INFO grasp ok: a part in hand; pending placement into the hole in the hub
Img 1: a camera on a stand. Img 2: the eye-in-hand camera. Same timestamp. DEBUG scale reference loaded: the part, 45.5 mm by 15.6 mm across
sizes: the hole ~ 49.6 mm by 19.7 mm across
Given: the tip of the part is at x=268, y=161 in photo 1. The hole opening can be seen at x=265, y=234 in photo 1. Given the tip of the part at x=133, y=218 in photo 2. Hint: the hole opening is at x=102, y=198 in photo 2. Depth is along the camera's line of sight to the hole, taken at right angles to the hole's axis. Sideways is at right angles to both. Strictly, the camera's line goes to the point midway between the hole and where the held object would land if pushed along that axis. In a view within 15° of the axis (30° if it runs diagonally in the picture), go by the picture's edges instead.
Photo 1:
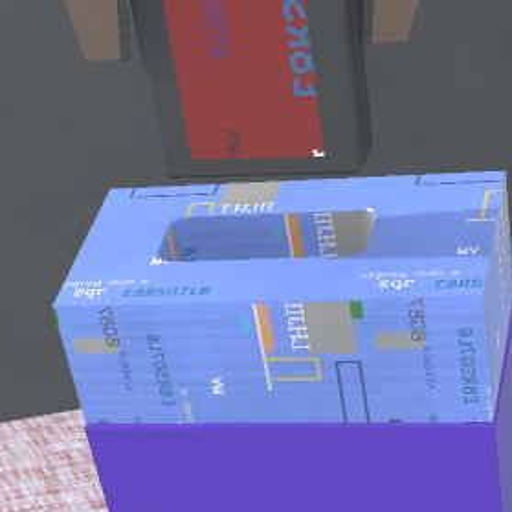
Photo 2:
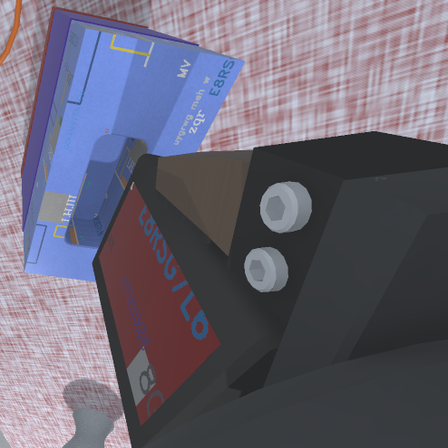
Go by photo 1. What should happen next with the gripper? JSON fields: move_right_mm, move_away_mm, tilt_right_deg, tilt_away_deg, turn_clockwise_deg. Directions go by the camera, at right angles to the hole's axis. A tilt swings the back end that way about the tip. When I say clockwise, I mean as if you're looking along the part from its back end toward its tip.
{"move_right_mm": -3.4, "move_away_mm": 6.2, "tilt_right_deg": -1, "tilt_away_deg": -2, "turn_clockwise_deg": -1}
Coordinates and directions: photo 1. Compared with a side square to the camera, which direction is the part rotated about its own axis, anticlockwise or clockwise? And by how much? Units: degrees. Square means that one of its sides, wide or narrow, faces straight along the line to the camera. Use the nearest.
17° clockwise
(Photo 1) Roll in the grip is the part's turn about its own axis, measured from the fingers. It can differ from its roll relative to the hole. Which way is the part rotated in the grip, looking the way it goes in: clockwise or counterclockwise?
clockwise
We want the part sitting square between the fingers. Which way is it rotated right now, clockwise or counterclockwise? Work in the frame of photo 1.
Right now it's rotated clockwise, by 19°.
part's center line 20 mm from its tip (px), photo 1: x=255, y=76
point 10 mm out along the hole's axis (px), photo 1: x=259, y=196
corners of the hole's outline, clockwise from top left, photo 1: x=174, y=215, x=377, y=207, x=364, y=254, x=154, y=261
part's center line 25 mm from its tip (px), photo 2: x=154, y=265
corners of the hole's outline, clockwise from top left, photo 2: x=99, y=132, x=152, y=142, x=105, y=249, x=62, y=243
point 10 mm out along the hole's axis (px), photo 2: x=107, y=211
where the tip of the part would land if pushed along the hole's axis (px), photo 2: x=118, y=189
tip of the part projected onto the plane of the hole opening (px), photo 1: x=282, y=245
